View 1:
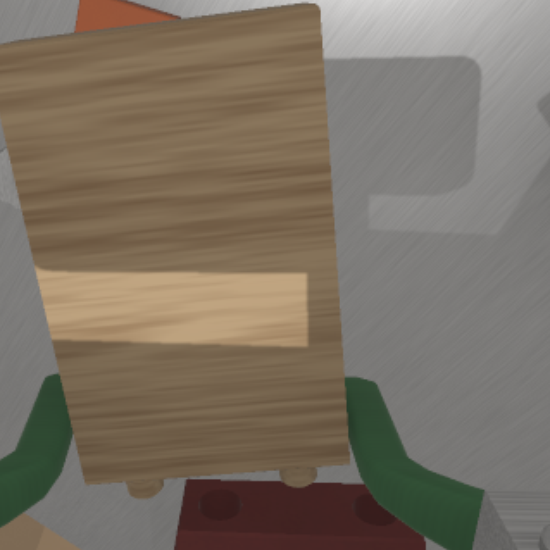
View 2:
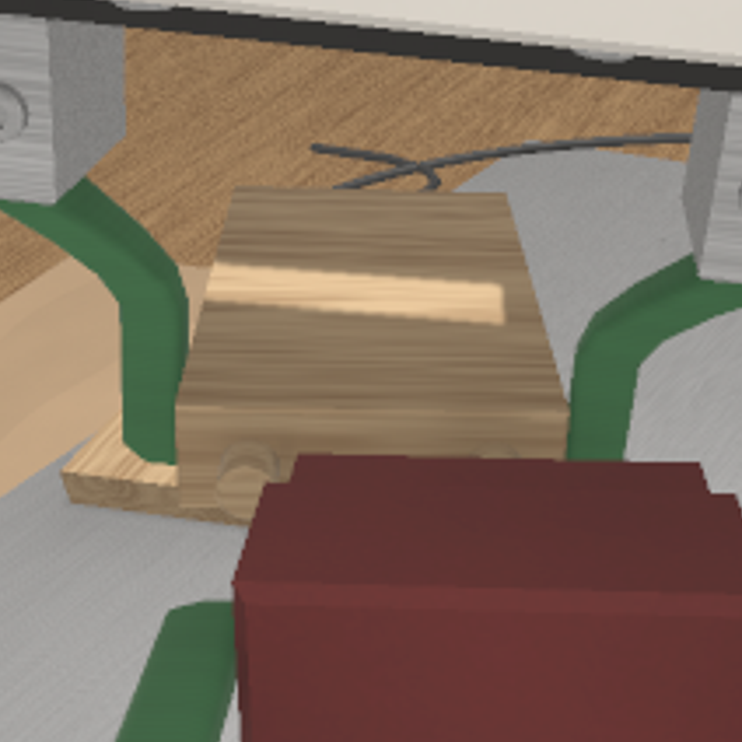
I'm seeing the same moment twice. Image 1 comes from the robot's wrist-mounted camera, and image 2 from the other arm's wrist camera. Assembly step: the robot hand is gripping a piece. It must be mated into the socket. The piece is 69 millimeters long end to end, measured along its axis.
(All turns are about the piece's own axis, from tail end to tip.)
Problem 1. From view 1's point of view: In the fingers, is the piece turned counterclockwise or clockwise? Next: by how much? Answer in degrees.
Clockwise, 2.0°
